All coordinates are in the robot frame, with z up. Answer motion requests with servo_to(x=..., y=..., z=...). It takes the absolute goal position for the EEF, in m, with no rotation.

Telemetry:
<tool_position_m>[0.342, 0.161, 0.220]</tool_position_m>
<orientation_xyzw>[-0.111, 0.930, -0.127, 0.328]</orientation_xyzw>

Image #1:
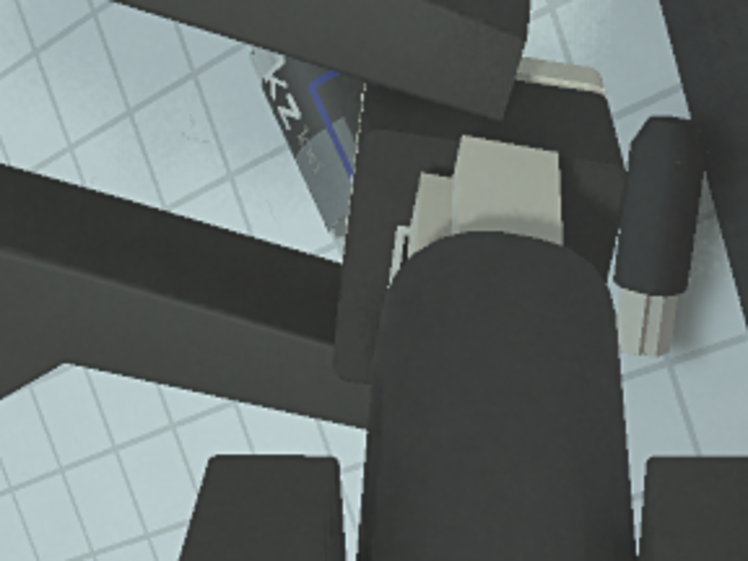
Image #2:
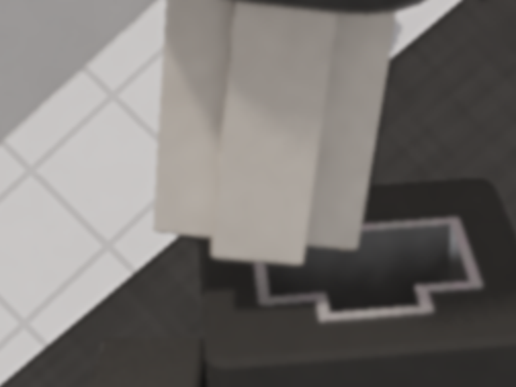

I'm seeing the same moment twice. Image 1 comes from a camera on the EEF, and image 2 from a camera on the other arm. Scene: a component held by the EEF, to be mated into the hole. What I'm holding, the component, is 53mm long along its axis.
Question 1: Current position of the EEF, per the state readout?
[0.342, 0.161, 0.220]
